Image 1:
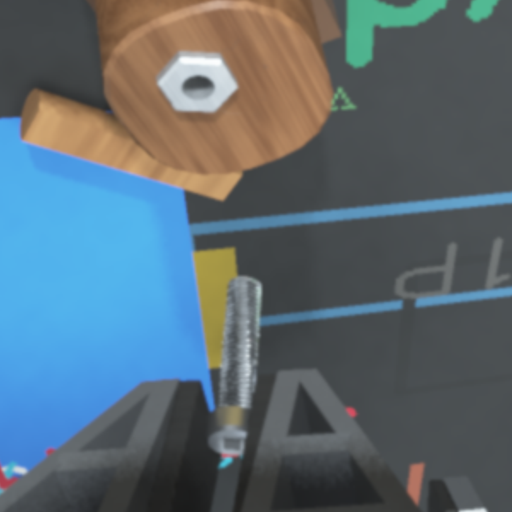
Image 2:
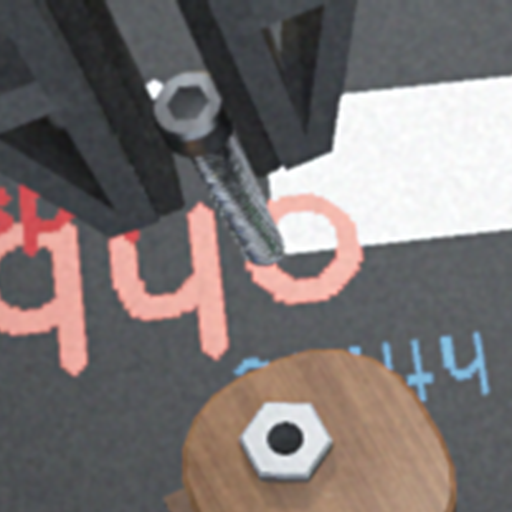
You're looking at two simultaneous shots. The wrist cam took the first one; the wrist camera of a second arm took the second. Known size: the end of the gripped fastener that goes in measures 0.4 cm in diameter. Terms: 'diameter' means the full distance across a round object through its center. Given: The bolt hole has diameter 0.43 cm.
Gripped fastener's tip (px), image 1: x=244, y=285
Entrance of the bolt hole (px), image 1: x=198, y=87
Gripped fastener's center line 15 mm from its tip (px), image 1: x=236, y=393
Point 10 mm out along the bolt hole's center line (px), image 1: x=206, y=142
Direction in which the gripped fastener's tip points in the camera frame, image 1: [-0.06, -0.85, 0.53]
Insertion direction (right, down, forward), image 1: [-0.24, -0.83, 0.50]
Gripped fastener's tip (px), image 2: x=265, y=249
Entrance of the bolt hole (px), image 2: x=285, y=438
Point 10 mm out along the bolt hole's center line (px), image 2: x=276, y=394
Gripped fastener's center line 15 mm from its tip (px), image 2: x=213, y=151
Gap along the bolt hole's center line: 34.6 mm
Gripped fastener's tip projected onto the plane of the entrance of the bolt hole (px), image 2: x=299, y=427
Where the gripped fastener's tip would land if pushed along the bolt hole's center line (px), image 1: x=210, y=80
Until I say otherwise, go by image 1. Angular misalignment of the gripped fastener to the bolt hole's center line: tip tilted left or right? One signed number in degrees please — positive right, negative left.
10.6
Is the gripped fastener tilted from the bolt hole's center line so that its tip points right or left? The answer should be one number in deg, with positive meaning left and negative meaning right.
-10.6
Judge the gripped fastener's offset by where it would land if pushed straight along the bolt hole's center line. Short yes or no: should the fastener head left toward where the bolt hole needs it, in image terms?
Yes
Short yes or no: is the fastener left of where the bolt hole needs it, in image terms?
No
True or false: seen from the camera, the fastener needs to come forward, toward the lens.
False
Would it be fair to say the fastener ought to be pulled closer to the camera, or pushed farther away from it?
pushed
